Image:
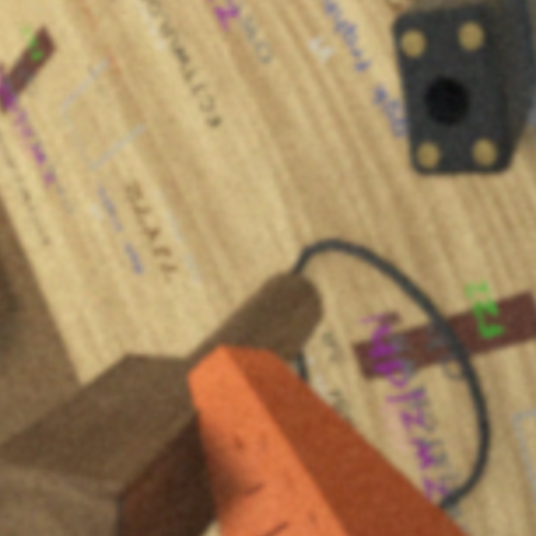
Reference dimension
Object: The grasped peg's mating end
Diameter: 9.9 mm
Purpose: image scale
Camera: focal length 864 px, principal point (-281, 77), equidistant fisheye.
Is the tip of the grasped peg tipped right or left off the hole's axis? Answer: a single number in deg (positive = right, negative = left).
-1.9
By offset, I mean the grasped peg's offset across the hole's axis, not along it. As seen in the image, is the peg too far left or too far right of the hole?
Too far left
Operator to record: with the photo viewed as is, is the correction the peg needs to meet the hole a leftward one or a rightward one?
Rightward
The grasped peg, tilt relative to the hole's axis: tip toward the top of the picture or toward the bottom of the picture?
down
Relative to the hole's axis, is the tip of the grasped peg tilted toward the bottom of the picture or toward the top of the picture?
down
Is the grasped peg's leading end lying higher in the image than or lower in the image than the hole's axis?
lower
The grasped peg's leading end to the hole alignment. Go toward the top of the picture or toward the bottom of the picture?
up
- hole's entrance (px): (447, 101)
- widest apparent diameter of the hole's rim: 51 px
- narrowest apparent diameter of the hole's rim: 45 px
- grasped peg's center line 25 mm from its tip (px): (220, 383)
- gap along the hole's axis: 78.4 mm
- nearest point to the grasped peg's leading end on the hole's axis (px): (307, 296)
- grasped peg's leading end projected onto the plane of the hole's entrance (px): (434, 111)
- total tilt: 13.0°
